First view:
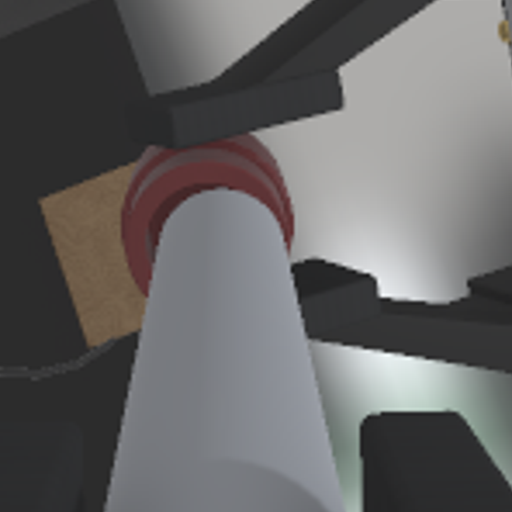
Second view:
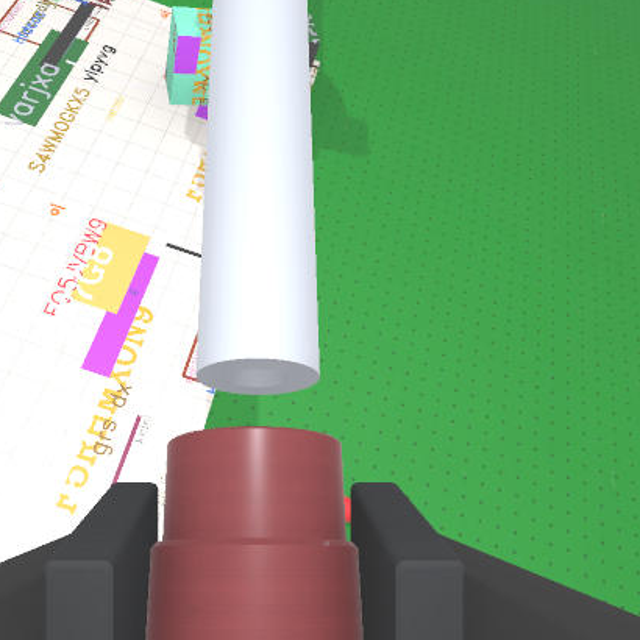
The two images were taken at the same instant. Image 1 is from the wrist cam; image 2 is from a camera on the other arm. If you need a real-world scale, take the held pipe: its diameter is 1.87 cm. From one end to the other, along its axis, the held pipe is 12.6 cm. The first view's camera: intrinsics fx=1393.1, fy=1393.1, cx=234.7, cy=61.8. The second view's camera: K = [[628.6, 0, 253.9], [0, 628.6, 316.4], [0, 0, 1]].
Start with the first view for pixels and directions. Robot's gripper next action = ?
Shift the held pipe 2.1 mm left and 0.9 mm toward the bottom of the picture. Then guide it straight in.
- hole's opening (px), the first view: (207, 243)
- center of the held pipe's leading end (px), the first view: (221, 251)
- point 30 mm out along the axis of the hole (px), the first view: (207, 292)
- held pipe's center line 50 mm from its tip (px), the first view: (222, 348)
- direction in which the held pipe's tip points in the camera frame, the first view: [-0.01, -0.08, 1.00]
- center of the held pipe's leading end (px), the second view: (257, 378)
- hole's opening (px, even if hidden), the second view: (254, 444)
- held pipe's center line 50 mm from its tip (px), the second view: (259, 113)
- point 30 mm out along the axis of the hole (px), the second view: (254, 264)
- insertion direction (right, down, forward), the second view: [0.00, 0.93, -0.38]
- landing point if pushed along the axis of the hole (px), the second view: (257, 441)
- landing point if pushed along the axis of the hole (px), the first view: (221, 237)

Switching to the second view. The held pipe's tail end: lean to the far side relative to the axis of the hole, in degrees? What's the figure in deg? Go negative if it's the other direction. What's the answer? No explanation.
0
